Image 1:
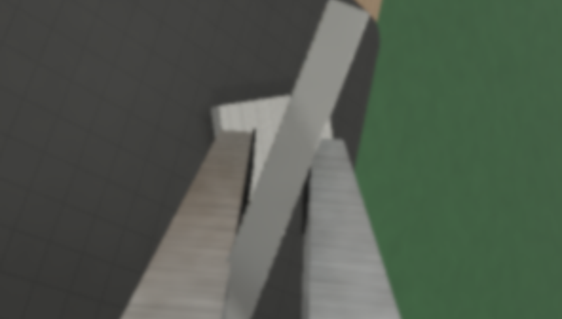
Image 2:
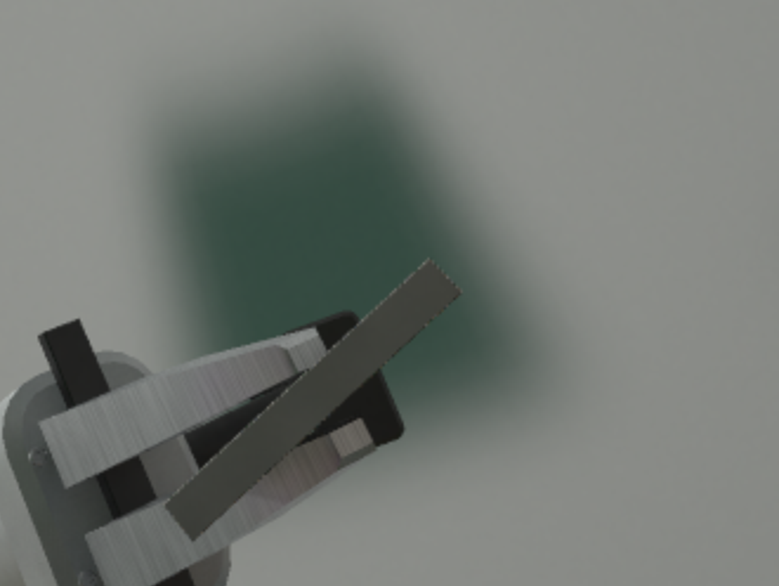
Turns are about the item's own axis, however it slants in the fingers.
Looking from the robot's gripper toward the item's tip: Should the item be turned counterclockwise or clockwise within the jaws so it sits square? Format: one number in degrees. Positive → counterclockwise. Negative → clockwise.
16
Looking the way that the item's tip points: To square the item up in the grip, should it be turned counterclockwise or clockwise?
counterclockwise
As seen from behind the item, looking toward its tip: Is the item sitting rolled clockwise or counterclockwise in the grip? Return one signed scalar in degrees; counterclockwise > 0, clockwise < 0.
-16
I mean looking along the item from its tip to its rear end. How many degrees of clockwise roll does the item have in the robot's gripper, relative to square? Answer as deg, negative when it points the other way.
-16
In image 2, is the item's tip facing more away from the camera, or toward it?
toward
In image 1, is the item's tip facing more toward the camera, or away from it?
away
